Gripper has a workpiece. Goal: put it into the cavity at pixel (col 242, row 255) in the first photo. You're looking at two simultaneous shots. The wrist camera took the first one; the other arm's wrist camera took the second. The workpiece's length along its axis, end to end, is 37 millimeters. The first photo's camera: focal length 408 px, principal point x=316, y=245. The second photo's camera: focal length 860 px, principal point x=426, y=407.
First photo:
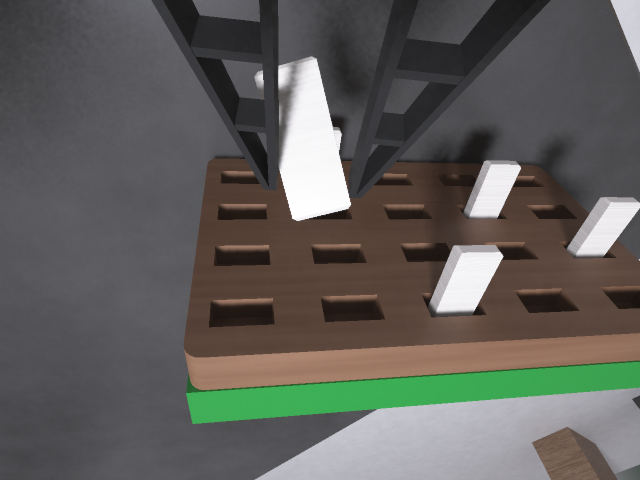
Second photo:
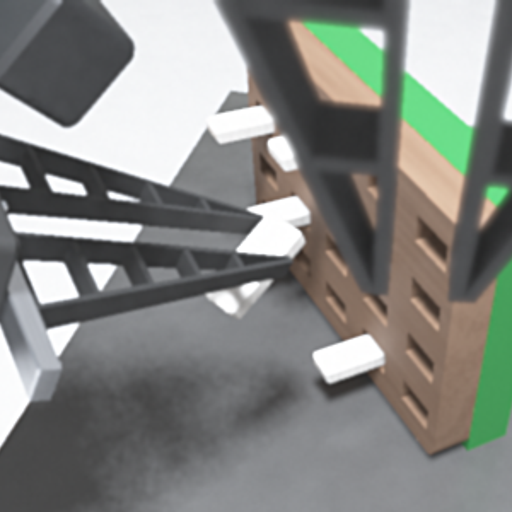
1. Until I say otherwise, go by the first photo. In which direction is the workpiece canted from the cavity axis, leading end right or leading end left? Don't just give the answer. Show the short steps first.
Leading end at x=323, y=213
30 mm back along its center line: x=293, y=96
If it were straight, that would be at x=337, y=101
The difference has a component of 39.6 px left
At about 4.33 px/mm, that's 39.6 / 4.33 = 9.1 mm
Its back end leans asin(9.1 / 30) = 18° that way, so its leading end points right
=> Right
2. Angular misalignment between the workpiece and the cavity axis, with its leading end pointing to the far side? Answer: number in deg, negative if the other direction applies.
-29
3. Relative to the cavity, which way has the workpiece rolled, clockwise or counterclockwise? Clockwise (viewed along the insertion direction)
Clockwise
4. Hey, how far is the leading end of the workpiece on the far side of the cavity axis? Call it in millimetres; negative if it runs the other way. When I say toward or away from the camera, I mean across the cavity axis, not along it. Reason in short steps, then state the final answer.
The first photo: leading end at x=323, y=213, cavity at x=242, y=255
The second photo: leading end at x=288, y=226, cavity at x=425, y=303
Let g be the gap along the axis, d the offset away from the first photo's camera, and s the offset to the right in the first photo
s ≈ 24.7 mm
In the first photo it looks 10.3 mm out along the axis: 0.74 g + 0.67 d - 0.07 s = 10.3
In the second photo it looks -40.9 mm across the axis (down is positive): 0.64 d - 0.77 s = -40.9
Solving: g = 47.2 mm, d = -34.2 mm
=> -34.2
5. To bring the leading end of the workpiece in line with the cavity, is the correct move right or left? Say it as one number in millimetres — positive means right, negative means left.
-24.7
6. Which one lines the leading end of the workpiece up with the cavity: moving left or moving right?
Left
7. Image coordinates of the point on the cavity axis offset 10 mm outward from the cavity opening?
x=241, y=235
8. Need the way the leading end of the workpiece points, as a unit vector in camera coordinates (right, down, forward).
[0.25, 0.94, 0.23]
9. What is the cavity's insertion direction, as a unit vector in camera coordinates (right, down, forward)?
[-0.10, 0.76, 0.65]
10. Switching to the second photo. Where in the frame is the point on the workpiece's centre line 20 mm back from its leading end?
x=252, y=269
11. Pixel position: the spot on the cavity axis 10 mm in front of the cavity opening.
x=403, y=310
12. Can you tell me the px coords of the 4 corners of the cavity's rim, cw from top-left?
x=412, y=276, x=440, y=308, x=438, y=331, x=410, y=299
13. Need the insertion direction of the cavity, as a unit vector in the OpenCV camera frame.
[0.86, -0.33, 0.40]
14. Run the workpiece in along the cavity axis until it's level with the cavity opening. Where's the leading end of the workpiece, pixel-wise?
x=402, y=196
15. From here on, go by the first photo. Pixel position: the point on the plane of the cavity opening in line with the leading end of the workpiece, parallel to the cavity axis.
x=308, y=325
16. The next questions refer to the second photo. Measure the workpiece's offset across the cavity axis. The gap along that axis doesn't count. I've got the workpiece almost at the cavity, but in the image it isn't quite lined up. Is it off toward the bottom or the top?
top
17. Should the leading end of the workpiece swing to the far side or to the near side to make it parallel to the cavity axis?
Far side
